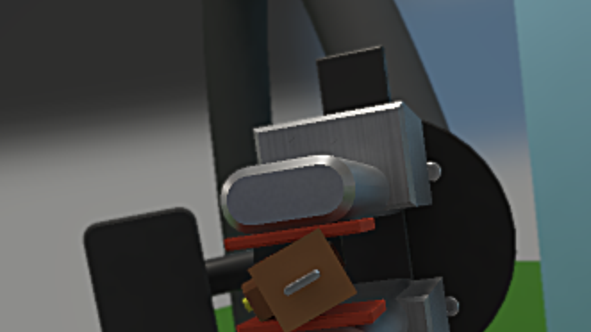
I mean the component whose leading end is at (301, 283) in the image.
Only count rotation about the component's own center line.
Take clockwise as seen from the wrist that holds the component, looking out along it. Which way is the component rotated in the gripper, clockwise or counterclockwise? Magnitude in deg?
Clockwise, 22°
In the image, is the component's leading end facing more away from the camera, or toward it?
Toward
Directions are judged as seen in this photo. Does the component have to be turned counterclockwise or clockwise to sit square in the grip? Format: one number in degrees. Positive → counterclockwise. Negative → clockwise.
-22
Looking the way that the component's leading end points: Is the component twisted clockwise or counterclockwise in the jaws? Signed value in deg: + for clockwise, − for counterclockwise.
22
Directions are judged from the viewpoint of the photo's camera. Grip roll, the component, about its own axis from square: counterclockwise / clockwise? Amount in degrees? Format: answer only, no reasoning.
Counterclockwise, 22°
